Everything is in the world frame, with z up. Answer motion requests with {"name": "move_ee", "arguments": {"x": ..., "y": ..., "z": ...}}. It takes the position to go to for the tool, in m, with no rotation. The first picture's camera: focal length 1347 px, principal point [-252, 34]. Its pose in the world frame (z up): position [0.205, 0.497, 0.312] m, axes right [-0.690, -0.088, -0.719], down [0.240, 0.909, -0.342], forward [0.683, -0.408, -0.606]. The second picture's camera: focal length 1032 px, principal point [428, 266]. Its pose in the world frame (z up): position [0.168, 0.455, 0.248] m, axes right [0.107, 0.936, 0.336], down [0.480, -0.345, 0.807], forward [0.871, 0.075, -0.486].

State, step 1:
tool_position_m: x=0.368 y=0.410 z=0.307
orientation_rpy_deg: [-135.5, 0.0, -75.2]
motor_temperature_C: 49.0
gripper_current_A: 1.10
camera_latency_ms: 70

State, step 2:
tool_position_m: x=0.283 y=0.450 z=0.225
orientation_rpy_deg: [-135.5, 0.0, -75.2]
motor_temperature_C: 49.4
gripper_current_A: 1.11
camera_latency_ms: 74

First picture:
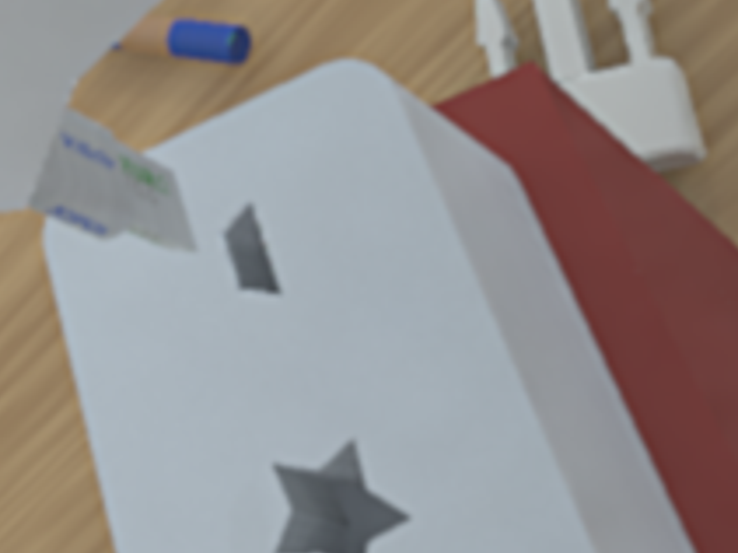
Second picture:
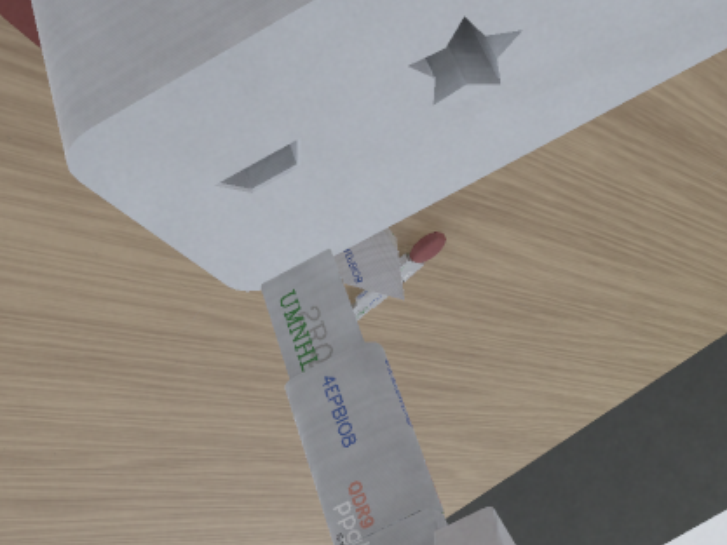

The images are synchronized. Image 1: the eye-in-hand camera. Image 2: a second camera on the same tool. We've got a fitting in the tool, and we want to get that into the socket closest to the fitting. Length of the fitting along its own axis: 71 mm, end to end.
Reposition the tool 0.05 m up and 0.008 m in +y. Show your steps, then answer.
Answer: Now at x=0.283 y=0.450 z=0.225
Move by x=0.000 y=0.008 z=0.050
x: 0.283 + 0.000 = 0.283
y: 0.450 + 0.008 = 0.458
z: 0.225 + 0.050 = 0.275
=> {"name": "move_ee", "arguments": {"x": 0.283, "y": 0.458, "z": 0.275}}
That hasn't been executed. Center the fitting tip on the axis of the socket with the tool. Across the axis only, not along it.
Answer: {"name": "move_ee", "arguments": {"x": 0.283, "y": 0.450, "z": 0.225}}
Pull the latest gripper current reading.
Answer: 1.11 A
